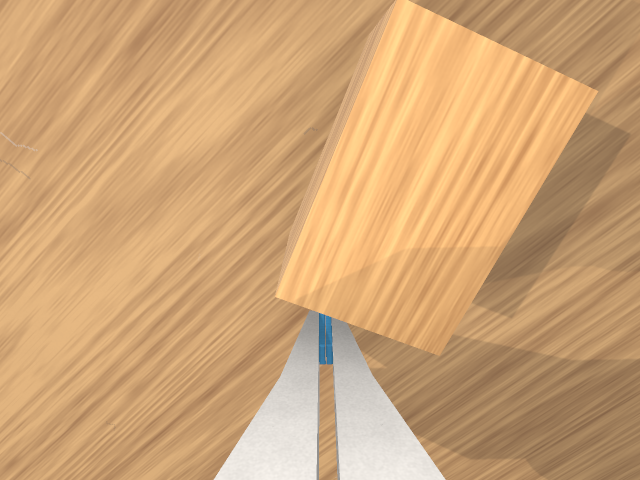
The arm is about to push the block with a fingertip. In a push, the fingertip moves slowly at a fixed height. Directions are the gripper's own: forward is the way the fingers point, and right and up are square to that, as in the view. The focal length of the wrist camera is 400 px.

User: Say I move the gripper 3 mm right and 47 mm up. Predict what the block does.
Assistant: It slides, and turns clockwise by about 10° (seen from above).
